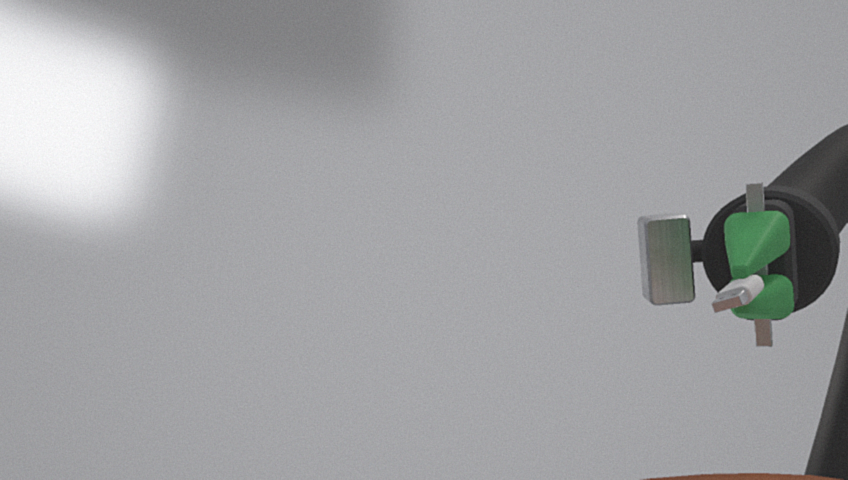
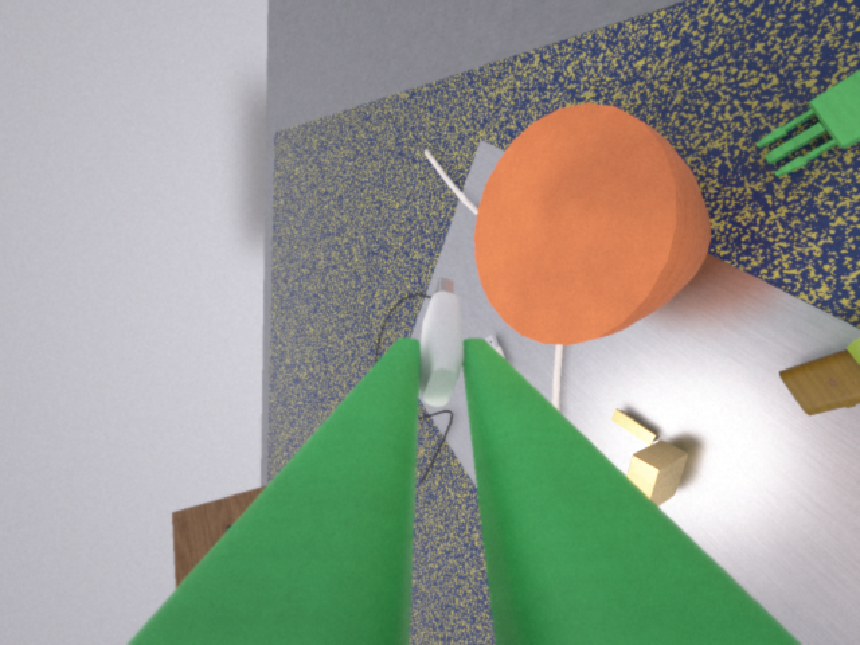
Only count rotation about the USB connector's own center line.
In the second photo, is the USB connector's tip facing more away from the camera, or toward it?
Away
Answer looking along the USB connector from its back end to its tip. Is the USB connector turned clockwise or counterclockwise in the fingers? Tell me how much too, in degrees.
17° clockwise
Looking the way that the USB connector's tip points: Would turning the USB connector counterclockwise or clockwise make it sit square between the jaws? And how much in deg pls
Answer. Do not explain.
17° counterclockwise
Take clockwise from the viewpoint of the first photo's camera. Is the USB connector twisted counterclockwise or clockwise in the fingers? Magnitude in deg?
17° counterclockwise
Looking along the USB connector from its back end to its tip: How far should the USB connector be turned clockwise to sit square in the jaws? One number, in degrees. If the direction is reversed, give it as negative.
-17
